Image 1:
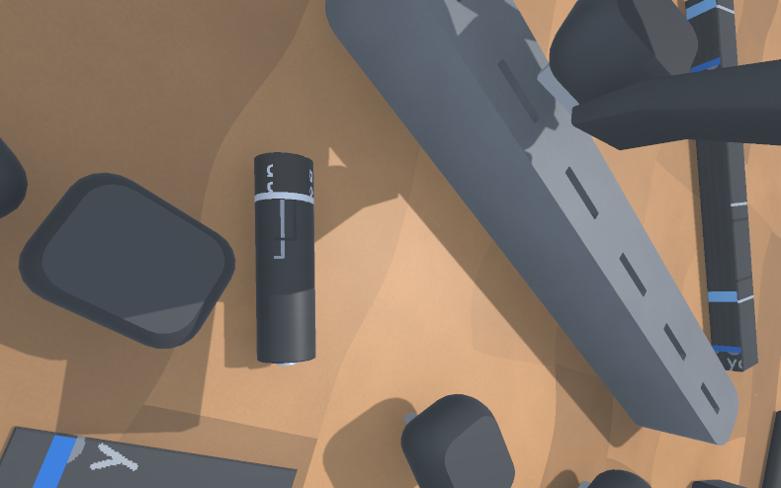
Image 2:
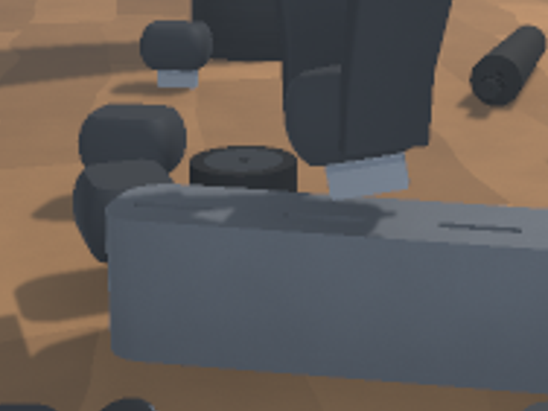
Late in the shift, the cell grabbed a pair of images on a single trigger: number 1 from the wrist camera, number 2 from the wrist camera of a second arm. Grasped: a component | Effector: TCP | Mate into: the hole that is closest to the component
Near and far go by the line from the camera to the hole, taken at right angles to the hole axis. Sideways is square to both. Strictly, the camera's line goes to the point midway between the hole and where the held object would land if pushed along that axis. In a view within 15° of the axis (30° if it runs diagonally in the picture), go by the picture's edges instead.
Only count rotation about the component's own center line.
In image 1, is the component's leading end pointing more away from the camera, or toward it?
away
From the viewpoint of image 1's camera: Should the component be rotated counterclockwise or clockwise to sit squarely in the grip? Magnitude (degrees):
30° counterclockwise
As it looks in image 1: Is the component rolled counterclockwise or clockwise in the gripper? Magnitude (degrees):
30° clockwise
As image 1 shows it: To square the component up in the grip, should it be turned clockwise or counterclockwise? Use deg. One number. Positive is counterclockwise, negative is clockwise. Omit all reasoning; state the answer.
30
